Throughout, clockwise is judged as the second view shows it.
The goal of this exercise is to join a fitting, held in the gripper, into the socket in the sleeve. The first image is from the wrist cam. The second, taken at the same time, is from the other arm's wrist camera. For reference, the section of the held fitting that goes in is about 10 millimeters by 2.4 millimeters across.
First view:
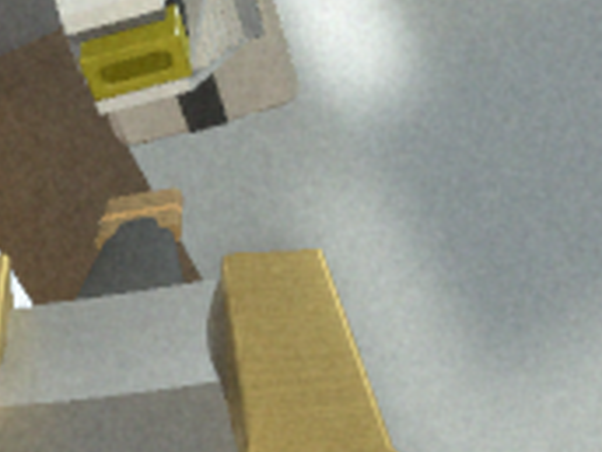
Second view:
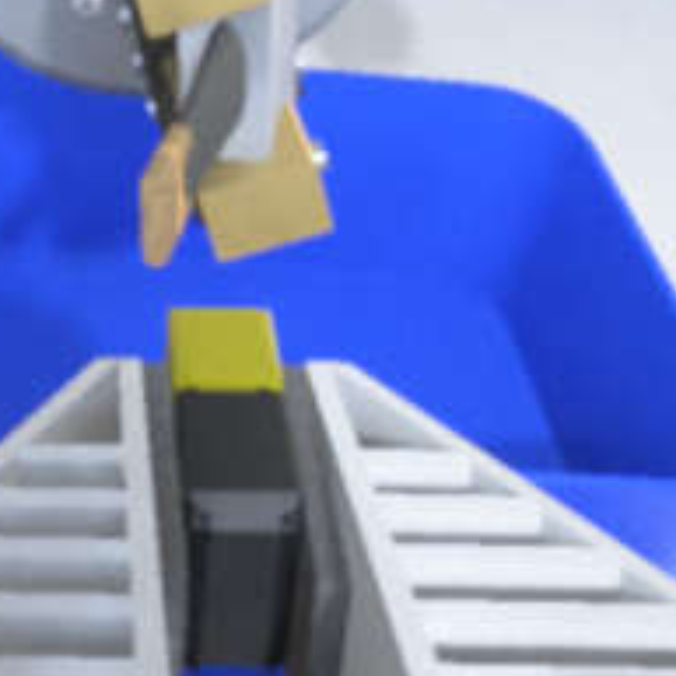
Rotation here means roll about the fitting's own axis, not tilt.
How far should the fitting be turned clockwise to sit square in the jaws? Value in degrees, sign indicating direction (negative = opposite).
-13
